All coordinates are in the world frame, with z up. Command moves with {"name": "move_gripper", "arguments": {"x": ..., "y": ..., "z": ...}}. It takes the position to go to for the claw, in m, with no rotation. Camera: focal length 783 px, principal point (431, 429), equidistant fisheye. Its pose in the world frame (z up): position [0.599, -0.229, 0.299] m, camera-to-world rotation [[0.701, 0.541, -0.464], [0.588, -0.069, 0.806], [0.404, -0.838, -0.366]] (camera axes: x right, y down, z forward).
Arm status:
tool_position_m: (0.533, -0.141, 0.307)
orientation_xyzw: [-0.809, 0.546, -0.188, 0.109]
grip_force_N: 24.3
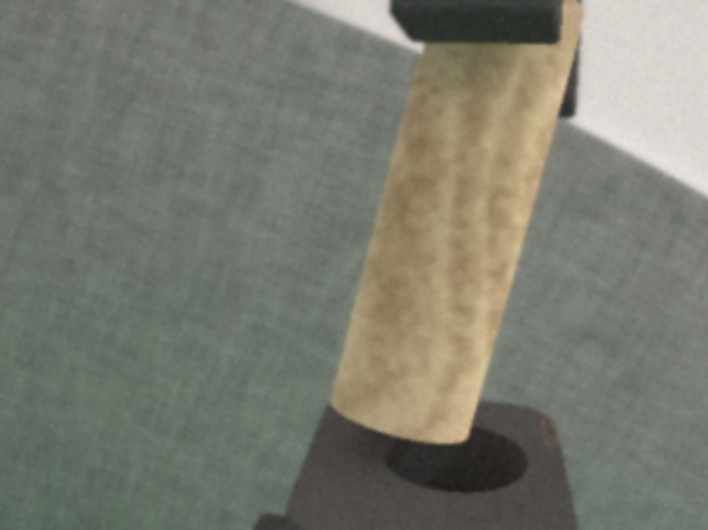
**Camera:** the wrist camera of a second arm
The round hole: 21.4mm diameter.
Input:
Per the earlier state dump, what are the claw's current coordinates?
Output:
(0.533, -0.141, 0.307)
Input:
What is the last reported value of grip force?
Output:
24.3 N
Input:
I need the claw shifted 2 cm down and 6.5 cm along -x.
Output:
{"name": "move_gripper", "arguments": {"x": 0.468, "y": -0.141, "z": 0.287}}
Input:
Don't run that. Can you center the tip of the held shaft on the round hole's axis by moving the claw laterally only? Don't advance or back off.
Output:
{"name": "move_gripper", "arguments": {"x": 0.540, "y": -0.137, "z": 0.310}}
